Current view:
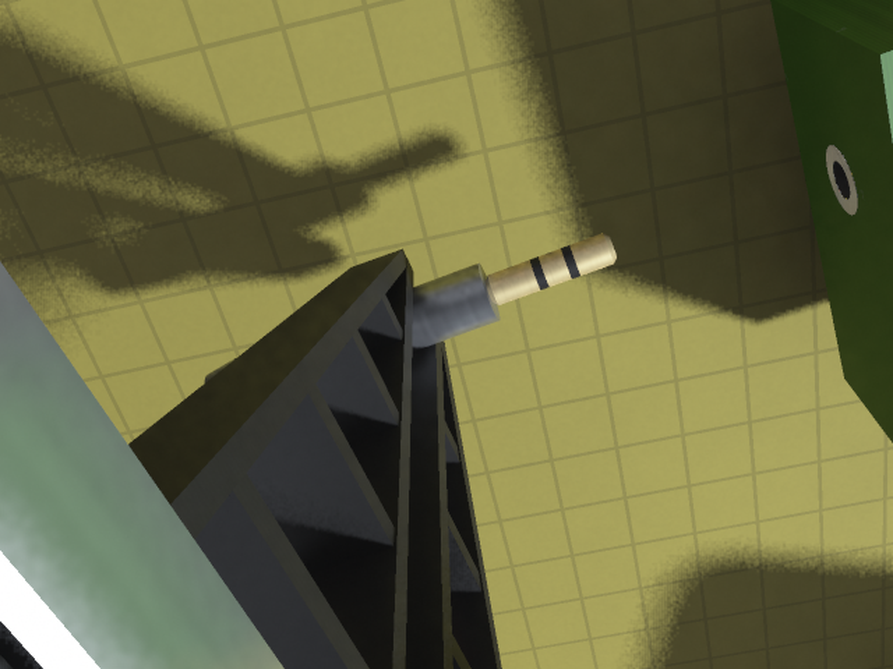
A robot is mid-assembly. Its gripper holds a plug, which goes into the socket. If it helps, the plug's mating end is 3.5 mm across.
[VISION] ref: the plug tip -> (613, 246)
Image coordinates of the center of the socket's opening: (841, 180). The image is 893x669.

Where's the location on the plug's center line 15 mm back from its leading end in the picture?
(480, 294)
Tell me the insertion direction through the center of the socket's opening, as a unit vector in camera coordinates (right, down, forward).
[0.93, -0.32, -0.16]
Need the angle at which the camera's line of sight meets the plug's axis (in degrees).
88
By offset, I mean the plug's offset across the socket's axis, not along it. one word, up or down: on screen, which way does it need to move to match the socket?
down
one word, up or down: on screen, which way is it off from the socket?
up
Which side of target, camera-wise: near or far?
Far.
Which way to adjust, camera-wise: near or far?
Near.
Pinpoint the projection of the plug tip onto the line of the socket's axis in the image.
(618, 257)
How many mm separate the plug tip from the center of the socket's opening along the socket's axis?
22.8 mm
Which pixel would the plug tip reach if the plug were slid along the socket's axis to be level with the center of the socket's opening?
(828, 171)
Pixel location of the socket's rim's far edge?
(836, 182)
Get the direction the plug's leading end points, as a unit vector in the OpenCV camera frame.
[0.93, -0.33, -0.17]
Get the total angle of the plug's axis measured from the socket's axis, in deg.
1
